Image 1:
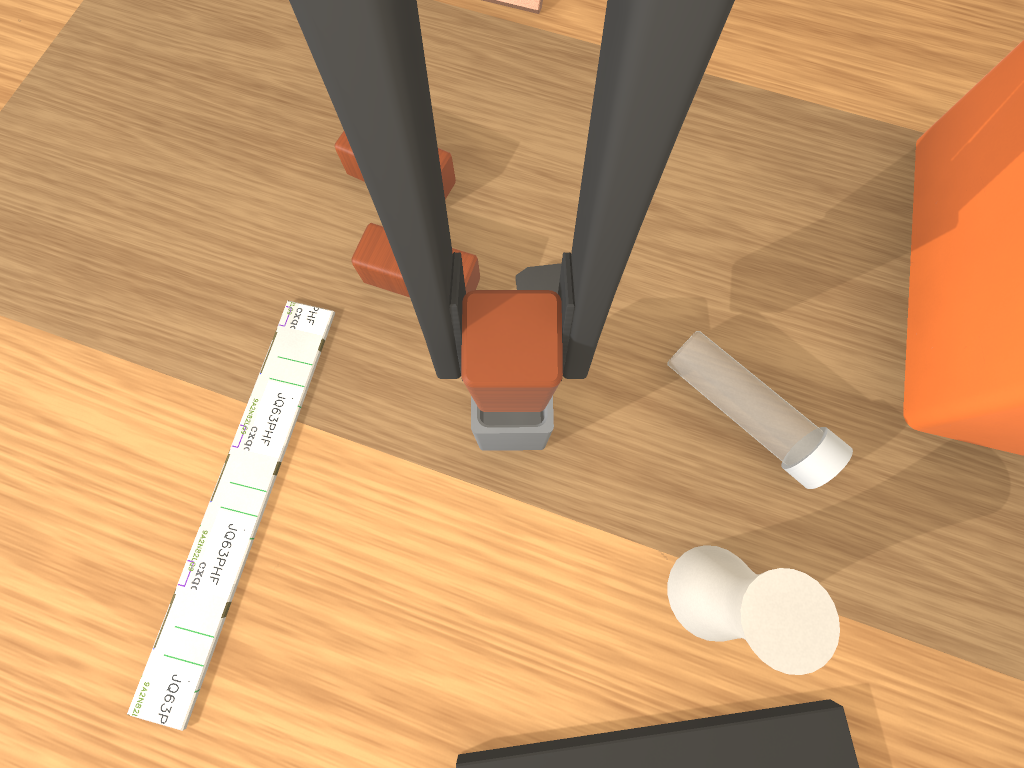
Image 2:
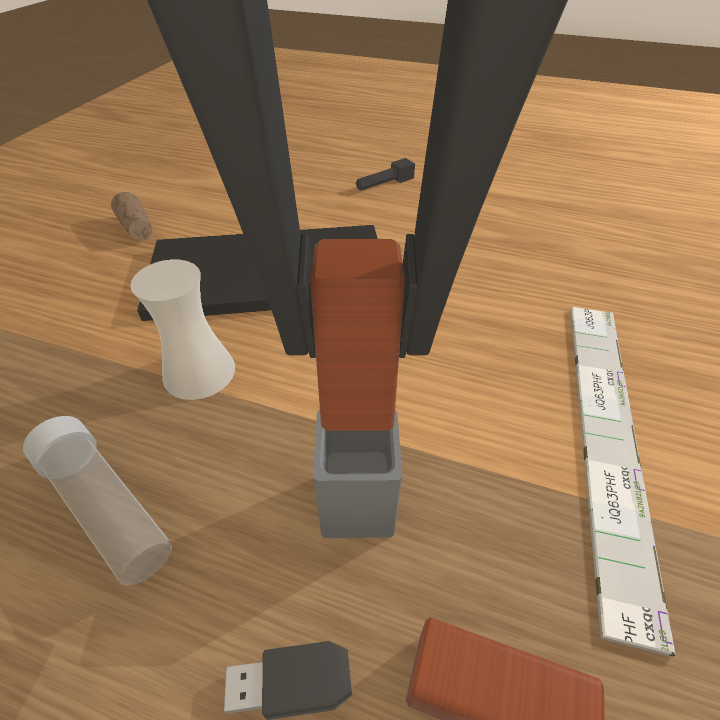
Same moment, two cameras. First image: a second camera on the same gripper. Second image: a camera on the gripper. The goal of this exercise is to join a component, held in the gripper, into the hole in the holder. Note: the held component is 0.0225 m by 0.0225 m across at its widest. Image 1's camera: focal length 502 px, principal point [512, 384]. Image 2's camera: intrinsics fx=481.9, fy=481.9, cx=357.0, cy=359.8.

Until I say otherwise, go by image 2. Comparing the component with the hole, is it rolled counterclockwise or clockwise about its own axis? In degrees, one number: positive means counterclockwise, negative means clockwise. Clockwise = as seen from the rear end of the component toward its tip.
-1
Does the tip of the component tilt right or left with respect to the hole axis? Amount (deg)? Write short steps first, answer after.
Tip at [357, 406]
50 mm back along its center line: [357, 269]
If it were straight, that would be at [357, 281]
The difference has a component of 0.2 px left
At about 4.0 px/mm, that's 0.2 / 4.0 = 0.0 mm
Its rear end leans asin(0.0 / 50) = 0° that way
So: 0°
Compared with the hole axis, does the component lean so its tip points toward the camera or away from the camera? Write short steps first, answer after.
If it were straight, the component would be seen about 38° from end-on
It's seen about 44° from end-on
Its rear end leans 44 - 38 = 6° away from the camera, so its tip points toward the camera
So: toward
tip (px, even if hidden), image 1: [511, 378]
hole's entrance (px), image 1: [512, 392]
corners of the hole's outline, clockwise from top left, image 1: [480, 362], [543, 361], [545, 424], [479, 424]
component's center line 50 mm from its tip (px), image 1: [512, 340]
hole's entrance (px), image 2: [357, 442]
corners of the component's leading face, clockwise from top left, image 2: [327, 384], [387, 384], [390, 430], [324, 430]
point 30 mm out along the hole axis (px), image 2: [357, 387]
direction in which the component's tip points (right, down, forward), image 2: [0.00, 0.76, 0.66]
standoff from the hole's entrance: 20.4 mm
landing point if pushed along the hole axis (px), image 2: [357, 441]
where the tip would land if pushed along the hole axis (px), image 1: [511, 393]
